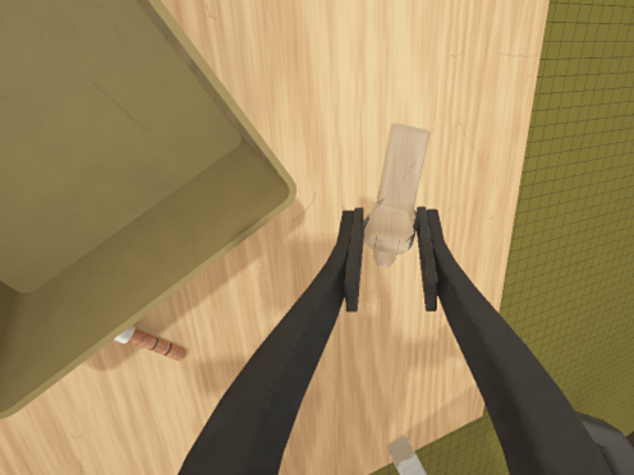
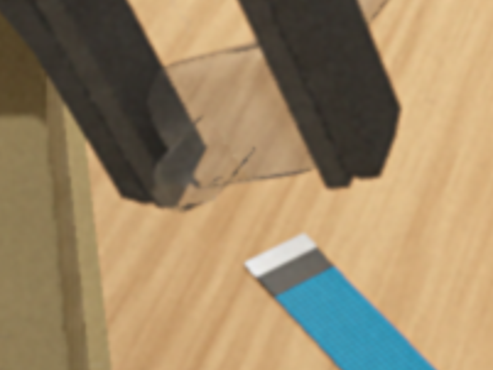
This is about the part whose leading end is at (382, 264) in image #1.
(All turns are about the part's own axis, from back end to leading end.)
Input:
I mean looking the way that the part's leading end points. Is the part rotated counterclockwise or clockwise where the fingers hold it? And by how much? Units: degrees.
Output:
clockwise, 9°
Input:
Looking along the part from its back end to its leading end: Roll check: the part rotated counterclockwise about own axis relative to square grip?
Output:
no
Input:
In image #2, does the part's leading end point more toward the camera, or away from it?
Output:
toward
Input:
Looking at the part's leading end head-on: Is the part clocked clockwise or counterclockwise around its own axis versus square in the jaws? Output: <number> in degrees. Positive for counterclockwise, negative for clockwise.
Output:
9
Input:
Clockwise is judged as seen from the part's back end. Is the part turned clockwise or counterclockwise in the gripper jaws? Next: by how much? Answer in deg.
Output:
clockwise, 9°
